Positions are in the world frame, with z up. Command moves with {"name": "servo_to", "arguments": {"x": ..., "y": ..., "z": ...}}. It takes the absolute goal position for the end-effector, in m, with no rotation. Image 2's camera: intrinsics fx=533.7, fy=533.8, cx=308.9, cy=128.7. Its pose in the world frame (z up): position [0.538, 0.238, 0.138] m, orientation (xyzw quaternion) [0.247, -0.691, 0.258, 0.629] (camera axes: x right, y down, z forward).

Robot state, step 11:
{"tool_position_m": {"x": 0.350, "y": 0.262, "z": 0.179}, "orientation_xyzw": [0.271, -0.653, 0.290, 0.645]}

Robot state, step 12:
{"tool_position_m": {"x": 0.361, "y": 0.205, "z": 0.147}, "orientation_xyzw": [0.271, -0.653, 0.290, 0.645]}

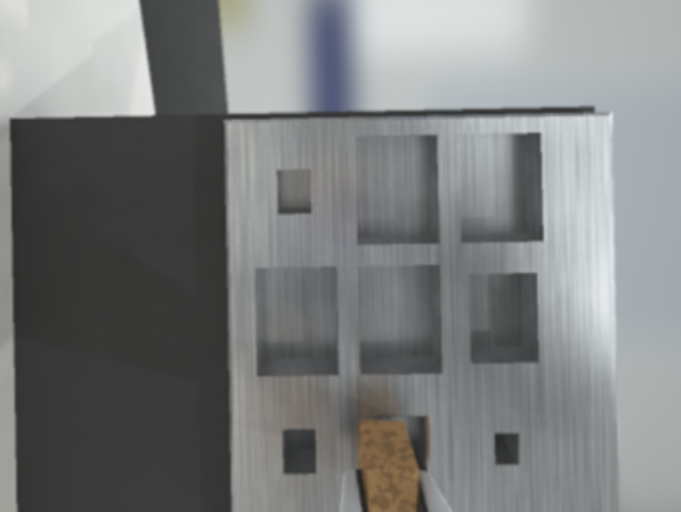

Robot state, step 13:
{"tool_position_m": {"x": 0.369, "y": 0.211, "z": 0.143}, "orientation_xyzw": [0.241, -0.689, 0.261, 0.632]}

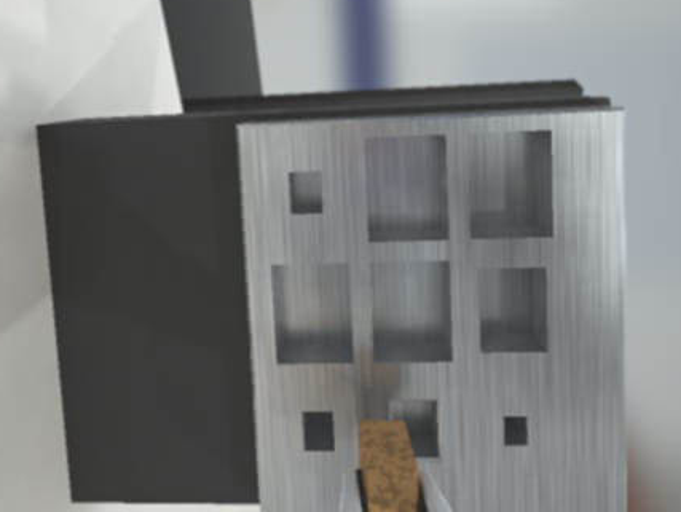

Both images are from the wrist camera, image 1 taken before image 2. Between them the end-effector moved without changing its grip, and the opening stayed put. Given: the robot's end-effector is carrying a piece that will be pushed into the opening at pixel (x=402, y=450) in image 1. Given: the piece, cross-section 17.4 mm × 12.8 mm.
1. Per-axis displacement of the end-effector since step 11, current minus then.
{"x": 0.019, "y": -0.051, "z": -0.036}
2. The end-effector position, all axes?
{"x": 0.369, "y": 0.211, "z": 0.143}
